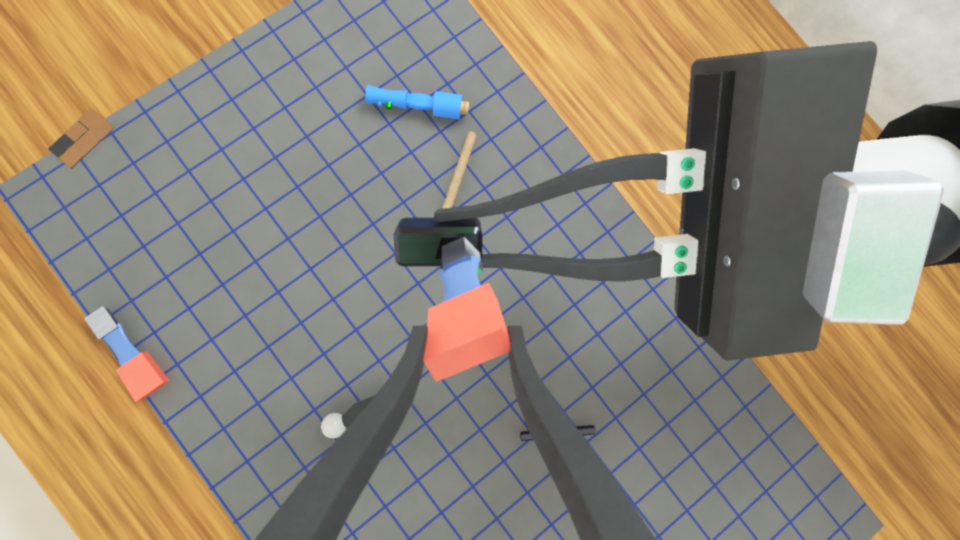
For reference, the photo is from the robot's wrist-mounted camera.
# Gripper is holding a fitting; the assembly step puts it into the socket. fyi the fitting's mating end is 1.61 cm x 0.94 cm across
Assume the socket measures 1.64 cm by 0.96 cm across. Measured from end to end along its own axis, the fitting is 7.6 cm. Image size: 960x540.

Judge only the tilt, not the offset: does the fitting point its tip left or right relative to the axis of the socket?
left
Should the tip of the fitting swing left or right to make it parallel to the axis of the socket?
right
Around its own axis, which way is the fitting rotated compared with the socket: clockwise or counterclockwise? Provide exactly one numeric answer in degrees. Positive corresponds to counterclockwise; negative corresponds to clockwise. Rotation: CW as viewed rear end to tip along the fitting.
24
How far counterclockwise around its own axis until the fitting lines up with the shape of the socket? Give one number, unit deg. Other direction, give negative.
-24
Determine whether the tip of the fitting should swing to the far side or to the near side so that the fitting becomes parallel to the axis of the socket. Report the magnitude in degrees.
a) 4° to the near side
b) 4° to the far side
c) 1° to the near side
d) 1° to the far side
b
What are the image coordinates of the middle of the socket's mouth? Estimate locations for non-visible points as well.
[453, 248]
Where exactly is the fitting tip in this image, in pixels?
[457, 250]
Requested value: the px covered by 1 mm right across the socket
2.3
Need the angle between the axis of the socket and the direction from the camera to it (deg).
19
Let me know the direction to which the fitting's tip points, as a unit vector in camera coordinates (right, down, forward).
[-0.08, -0.43, 0.90]
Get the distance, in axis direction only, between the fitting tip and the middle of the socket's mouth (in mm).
3.0
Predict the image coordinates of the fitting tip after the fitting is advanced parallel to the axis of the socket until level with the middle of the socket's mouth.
[457, 248]
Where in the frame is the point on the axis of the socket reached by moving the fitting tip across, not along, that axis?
[453, 250]
